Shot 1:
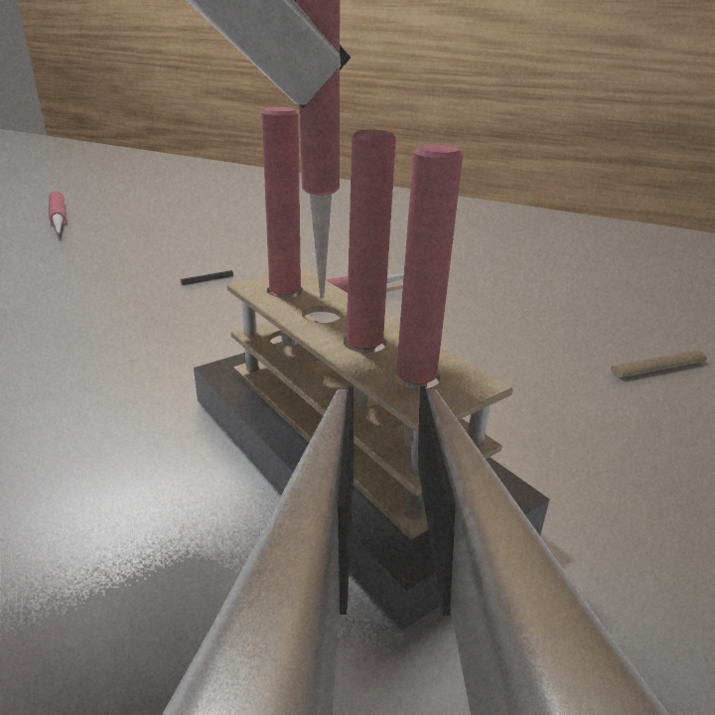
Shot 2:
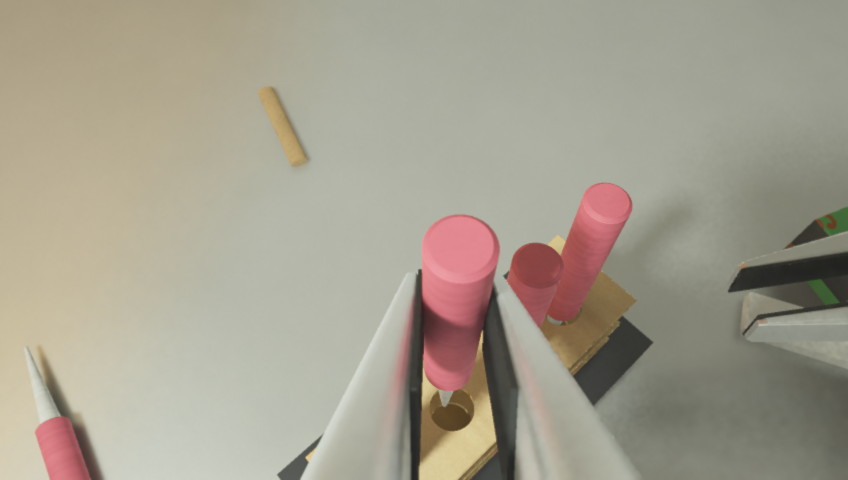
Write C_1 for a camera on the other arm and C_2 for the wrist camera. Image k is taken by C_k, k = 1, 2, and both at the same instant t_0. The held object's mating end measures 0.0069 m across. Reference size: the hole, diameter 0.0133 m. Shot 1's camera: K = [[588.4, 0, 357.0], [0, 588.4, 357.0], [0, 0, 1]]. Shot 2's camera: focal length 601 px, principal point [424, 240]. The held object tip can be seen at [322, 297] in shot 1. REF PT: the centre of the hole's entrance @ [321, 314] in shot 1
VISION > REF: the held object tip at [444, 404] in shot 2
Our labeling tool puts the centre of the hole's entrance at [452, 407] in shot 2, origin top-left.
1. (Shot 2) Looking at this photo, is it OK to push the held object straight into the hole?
No. Shift the held object 2 mm to the right. Then slide it straight in.
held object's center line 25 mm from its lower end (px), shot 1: [321, 224]
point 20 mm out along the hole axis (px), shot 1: [321, 256]
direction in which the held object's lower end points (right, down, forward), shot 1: [-0.02, 0.86, 0.50]
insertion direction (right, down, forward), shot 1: [-0.03, 0.87, 0.50]
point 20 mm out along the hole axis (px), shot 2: [453, 388]
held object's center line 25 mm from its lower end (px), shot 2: [447, 380]
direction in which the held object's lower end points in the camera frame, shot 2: [0.00, 0.48, 0.88]
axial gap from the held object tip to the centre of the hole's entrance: 5 mm
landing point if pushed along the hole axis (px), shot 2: [444, 408]
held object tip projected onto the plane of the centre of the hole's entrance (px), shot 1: [321, 311]
